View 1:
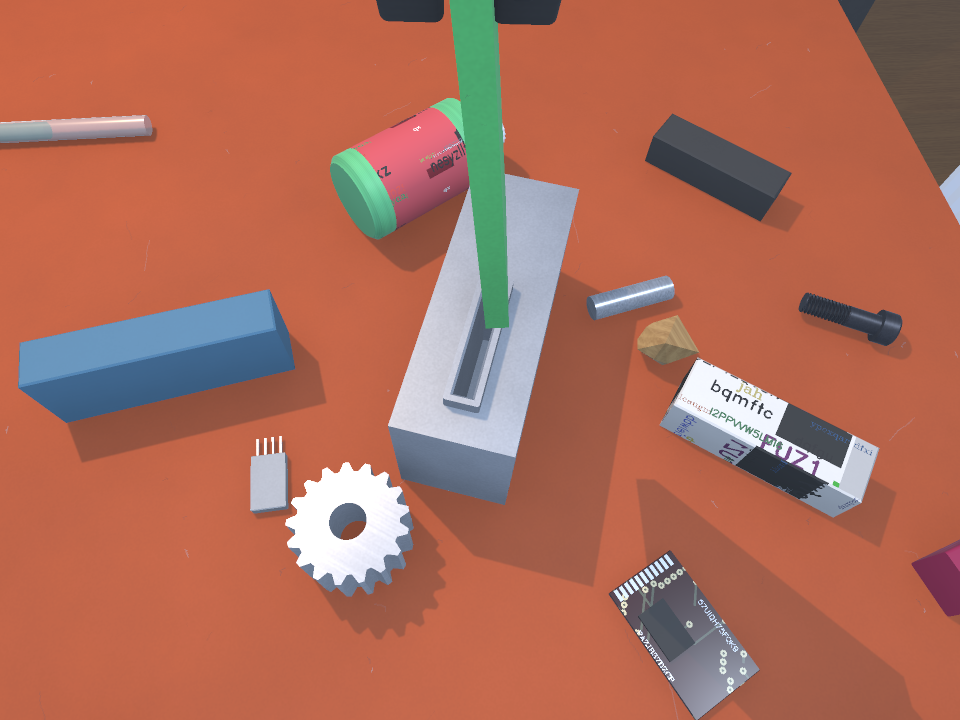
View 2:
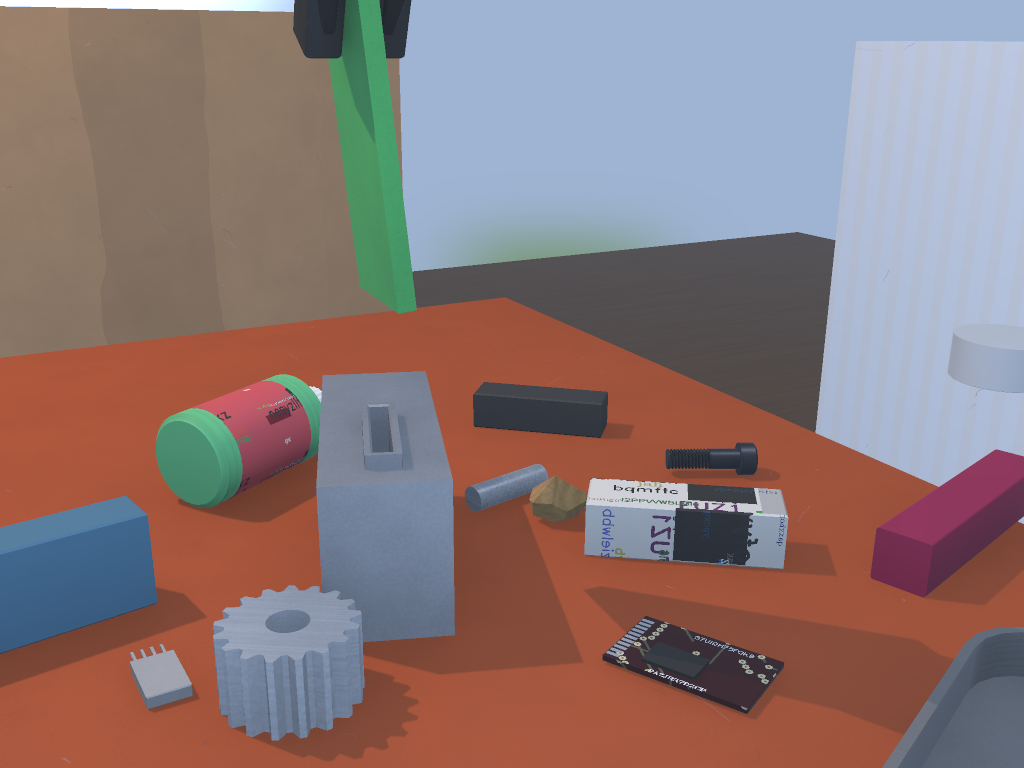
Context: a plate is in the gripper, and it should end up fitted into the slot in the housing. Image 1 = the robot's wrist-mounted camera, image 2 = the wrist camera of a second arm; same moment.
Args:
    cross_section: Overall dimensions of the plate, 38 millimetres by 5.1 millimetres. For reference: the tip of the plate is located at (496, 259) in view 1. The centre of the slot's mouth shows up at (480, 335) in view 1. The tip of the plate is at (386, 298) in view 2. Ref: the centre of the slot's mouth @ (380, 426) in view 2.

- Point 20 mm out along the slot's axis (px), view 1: (482, 297)
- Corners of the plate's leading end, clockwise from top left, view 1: (485, 198), (505, 197), (509, 328), (485, 328)
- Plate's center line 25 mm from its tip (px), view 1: (490, 182)
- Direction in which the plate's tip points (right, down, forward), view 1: [0.07, 0.48, 0.87]
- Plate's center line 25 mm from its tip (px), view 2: (375, 208)
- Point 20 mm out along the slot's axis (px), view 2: (378, 360)
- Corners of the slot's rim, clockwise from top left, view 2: (369, 405), (387, 404), (393, 450), (372, 451)
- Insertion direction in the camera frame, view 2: [-0.01, 0.95, 0.31]
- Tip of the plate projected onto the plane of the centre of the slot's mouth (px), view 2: (391, 426)
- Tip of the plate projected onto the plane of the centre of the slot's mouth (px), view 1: (489, 338)
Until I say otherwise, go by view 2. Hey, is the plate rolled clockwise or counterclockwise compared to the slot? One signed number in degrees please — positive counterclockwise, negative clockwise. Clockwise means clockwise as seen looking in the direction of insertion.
14
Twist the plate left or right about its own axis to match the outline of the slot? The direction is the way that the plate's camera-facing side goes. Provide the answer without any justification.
Left
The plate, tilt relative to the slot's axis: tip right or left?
Right
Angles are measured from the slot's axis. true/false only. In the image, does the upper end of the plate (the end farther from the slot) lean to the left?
true
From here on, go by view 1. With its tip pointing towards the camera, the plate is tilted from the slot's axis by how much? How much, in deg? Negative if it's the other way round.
1
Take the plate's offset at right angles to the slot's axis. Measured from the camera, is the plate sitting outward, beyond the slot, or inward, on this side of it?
Inward
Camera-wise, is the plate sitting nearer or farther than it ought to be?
nearer
